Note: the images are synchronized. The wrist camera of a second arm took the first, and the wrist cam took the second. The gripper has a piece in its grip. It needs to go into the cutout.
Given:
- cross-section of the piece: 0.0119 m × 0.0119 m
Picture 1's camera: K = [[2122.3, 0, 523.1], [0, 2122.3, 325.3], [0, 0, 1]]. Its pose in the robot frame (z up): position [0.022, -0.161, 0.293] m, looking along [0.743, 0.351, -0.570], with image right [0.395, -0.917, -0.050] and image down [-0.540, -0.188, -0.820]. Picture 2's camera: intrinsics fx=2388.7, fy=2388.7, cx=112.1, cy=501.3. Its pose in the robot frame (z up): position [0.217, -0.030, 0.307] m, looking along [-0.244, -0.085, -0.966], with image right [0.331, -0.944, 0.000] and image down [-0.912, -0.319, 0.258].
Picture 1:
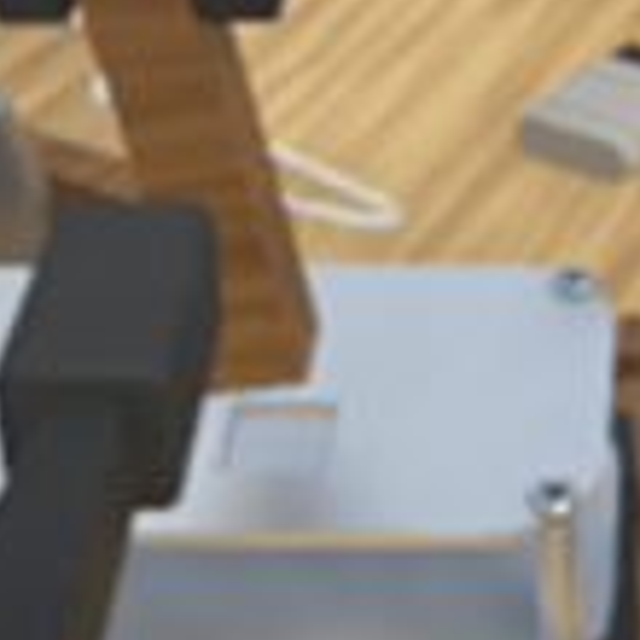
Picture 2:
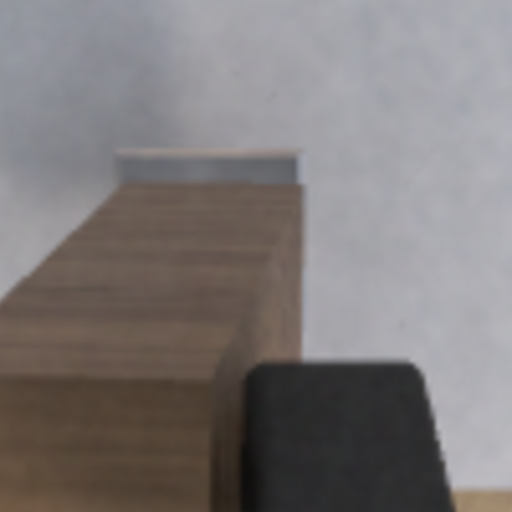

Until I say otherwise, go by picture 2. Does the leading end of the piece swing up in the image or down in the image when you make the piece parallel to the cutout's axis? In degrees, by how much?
0°
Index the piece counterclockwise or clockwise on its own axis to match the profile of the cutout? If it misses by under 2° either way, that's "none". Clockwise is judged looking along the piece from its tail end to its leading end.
none
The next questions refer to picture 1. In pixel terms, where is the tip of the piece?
(265, 360)
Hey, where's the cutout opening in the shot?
(277, 436)
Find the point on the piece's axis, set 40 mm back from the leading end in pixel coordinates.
(171, 62)
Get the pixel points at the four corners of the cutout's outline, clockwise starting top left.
(235, 404), (336, 404), (321, 469), (215, 468)
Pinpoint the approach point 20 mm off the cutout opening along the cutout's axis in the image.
(257, 299)
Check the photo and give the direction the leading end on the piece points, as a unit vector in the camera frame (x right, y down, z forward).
[0.19, 0.81, 0.55]
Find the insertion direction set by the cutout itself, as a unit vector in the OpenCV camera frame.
[0.05, 0.82, 0.57]
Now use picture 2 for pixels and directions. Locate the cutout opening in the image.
(208, 245)
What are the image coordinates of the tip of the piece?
(214, 271)
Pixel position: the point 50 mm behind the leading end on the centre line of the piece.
(110, 443)
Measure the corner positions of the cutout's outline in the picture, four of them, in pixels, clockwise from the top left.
(120, 156), (299, 156), (296, 333), (119, 333)
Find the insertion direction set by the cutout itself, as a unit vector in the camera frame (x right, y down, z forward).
[0.00, -0.26, 0.97]
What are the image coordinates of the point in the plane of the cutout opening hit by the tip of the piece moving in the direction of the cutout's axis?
(207, 245)
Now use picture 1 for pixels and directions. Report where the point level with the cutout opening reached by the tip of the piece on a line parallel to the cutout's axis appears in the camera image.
(276, 435)
